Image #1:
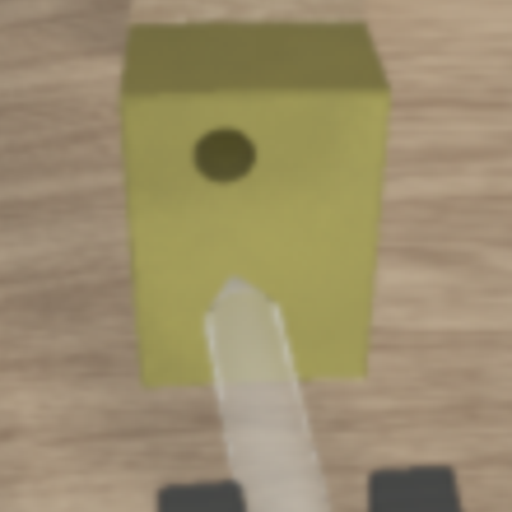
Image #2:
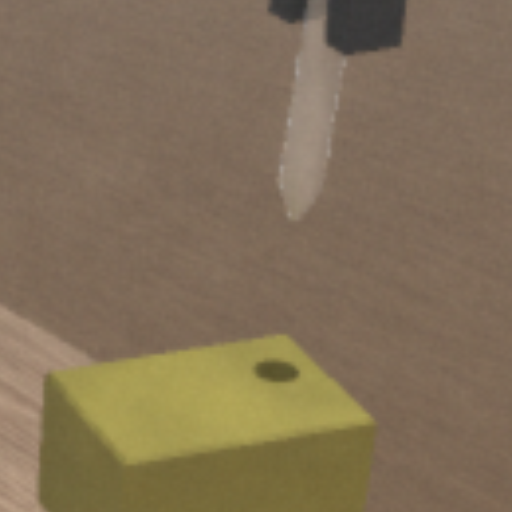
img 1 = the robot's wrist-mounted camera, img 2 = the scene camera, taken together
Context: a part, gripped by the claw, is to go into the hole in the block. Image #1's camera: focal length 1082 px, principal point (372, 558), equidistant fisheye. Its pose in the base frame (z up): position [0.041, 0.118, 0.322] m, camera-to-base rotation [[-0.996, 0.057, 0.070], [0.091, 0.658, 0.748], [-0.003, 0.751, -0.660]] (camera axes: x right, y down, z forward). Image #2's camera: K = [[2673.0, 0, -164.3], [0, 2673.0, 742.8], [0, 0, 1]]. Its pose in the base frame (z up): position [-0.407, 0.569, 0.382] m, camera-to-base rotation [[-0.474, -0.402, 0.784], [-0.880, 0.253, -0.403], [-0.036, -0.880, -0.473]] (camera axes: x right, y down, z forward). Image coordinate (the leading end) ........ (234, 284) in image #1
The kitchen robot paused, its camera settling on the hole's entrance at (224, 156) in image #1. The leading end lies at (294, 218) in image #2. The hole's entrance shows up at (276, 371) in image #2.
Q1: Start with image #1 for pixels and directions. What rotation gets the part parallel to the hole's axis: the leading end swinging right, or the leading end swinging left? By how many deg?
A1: 5 degrees right

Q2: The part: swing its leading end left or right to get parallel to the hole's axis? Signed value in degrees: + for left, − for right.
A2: -5

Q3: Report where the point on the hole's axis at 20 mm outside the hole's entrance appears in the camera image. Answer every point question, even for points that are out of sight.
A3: (227, 214)

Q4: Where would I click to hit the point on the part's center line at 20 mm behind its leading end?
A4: (253, 370)

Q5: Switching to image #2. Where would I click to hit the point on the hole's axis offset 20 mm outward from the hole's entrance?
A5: (285, 294)

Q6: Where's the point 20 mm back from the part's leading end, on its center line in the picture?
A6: (307, 138)

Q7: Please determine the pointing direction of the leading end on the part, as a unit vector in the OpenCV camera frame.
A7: [-0.04, 0.76, 0.64]

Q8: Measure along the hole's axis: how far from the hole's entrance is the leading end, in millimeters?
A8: 39.2 mm

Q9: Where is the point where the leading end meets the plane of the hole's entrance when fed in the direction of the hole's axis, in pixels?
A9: (276, 372)

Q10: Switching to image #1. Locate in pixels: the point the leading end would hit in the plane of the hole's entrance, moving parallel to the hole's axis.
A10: (226, 157)

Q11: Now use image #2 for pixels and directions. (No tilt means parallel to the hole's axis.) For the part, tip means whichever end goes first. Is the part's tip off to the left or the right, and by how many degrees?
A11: The left, 3°

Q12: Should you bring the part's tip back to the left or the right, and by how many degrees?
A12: The right, 3°

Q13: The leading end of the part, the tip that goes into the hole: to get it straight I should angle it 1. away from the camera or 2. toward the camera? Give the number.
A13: 2
